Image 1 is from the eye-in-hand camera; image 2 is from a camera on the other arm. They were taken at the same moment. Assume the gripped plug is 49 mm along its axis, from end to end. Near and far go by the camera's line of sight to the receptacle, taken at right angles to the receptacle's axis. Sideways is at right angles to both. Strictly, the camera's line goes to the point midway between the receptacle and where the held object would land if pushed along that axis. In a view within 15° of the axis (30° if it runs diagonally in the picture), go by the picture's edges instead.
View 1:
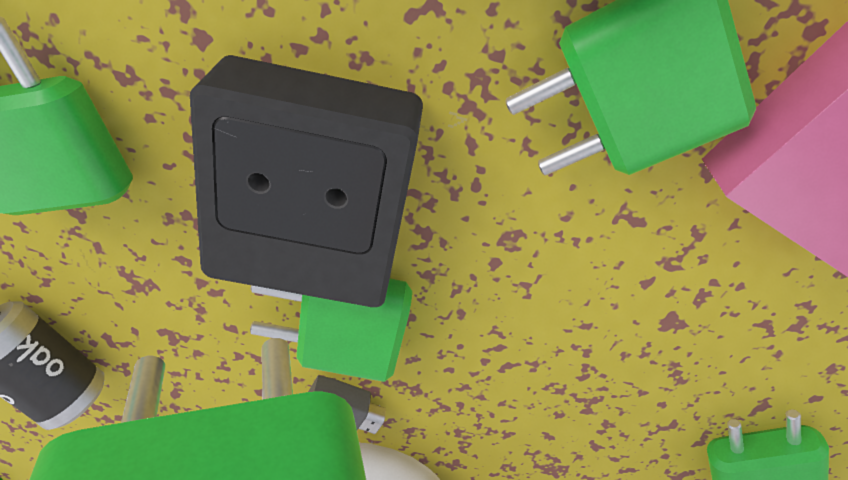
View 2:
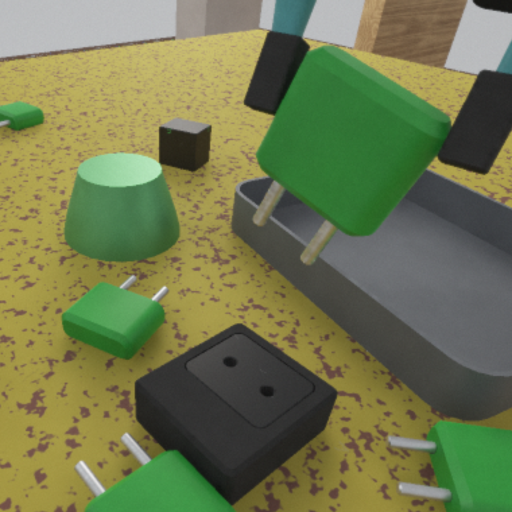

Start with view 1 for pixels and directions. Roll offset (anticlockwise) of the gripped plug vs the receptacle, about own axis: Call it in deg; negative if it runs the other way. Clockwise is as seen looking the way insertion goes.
9
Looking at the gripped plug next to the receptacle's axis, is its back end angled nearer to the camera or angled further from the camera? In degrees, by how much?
14° nearer
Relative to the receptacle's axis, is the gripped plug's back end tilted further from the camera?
no
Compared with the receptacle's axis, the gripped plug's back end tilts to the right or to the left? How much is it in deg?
13° right
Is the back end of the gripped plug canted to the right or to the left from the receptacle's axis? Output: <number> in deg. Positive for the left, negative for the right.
-13
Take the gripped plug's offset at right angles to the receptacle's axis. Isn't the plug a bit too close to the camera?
Yes
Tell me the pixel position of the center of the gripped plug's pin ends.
[214, 354]
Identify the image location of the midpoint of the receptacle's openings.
[297, 190]
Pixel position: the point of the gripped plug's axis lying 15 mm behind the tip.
[209, 426]
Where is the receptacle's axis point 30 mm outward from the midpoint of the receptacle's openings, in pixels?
[261, 270]
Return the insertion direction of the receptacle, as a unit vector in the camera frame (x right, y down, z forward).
[0.06, -0.60, 0.80]
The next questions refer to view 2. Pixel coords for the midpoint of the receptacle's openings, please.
[248, 375]
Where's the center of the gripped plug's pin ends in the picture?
[281, 241]
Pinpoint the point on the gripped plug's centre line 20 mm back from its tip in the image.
[317, 186]
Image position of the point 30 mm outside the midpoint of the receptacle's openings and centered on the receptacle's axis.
[260, 313]
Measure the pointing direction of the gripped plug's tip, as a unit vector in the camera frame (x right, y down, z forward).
[-0.31, 0.64, 0.70]
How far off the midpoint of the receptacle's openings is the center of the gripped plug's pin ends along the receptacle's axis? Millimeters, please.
56.0 mm
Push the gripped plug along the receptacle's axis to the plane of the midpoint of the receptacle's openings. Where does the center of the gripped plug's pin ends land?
[255, 370]
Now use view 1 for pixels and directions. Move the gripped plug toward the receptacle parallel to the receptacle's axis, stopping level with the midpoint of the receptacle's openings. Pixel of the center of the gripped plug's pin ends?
[297, 176]
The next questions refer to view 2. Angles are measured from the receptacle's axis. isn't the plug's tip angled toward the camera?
no
